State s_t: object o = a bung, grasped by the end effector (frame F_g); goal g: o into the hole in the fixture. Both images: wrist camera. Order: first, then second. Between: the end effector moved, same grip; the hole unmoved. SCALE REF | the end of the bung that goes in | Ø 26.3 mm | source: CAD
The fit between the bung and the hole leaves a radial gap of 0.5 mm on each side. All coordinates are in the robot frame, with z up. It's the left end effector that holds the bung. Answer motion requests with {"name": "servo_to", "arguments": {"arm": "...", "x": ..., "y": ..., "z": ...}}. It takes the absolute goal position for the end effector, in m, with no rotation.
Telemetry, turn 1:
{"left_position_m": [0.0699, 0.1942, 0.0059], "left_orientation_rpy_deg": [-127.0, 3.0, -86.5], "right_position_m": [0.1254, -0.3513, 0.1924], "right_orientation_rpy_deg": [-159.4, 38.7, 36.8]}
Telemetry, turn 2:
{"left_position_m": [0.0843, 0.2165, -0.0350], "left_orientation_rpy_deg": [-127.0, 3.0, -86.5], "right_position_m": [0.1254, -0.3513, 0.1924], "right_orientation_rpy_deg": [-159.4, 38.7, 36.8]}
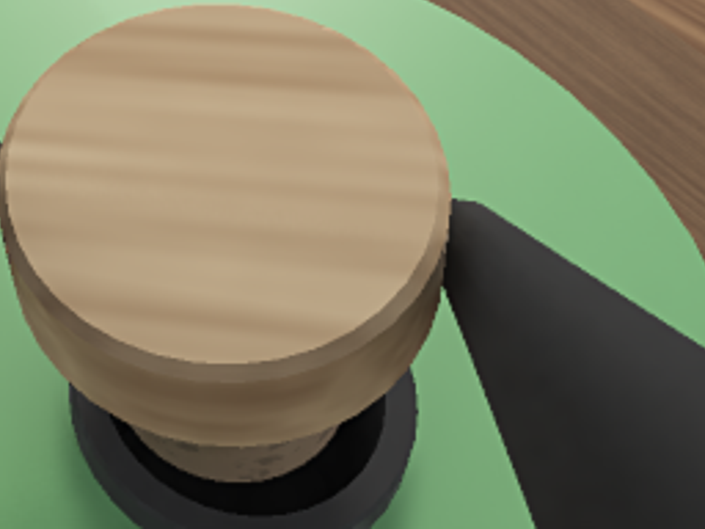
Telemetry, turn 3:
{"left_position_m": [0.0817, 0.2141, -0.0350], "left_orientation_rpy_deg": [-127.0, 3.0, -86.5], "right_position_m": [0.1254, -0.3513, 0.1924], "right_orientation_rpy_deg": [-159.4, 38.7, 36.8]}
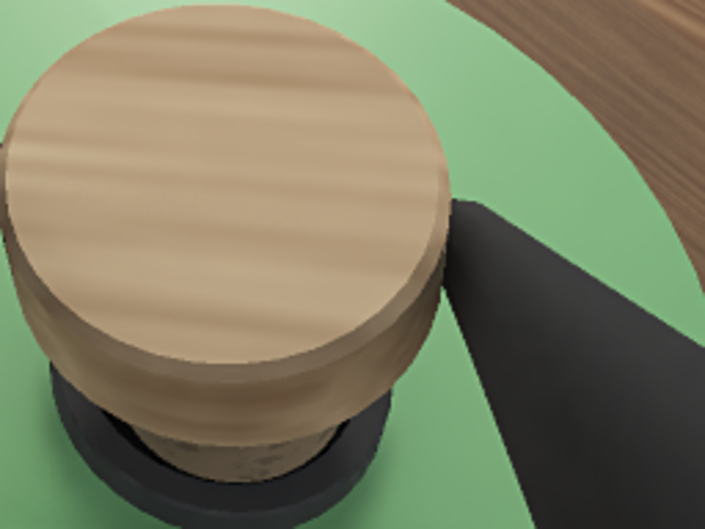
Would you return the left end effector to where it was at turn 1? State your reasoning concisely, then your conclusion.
Now at [0.0817, 0.2141, -0.0350]
Move by [-0.0118, -0.0199, 0.0409]
x: 0.0817 - 0.0118 = 0.0699
y: 0.2141 - 0.0199 = 0.1942
z: -0.0350 + 0.0409 = 0.0059
Answer: {"name": "servo_to", "arguments": {"arm": "left", "x": 0.0699, "y": 0.1942, "z": 0.0059}}
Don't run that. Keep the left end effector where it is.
{"name": "servo_to", "arguments": {"arm": "left", "x": 0.0817, "y": 0.2141, "z": -0.0350}}
